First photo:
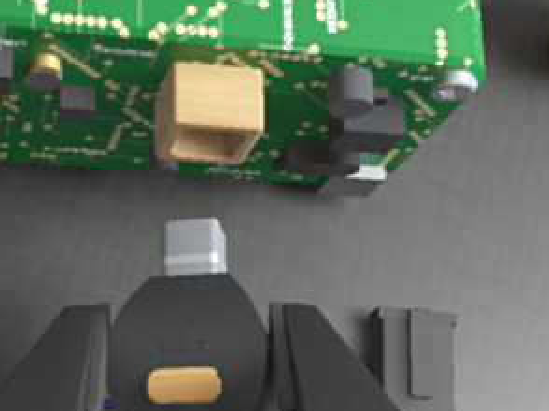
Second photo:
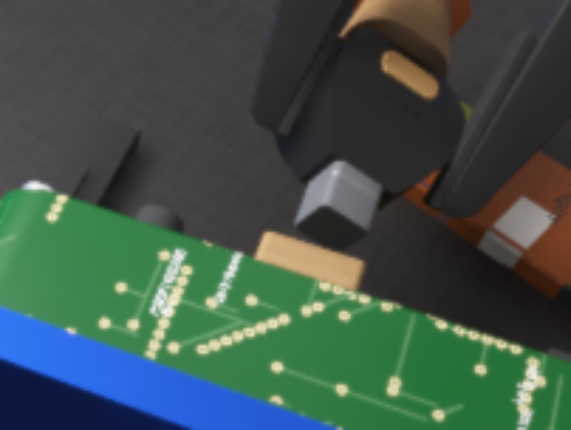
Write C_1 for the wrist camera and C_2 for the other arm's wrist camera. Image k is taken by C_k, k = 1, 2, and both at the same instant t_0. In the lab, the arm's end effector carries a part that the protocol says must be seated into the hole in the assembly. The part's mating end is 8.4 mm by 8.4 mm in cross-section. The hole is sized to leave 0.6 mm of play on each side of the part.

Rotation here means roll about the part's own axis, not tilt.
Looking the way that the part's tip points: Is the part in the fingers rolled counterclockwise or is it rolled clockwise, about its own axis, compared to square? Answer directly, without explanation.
Counterclockwise
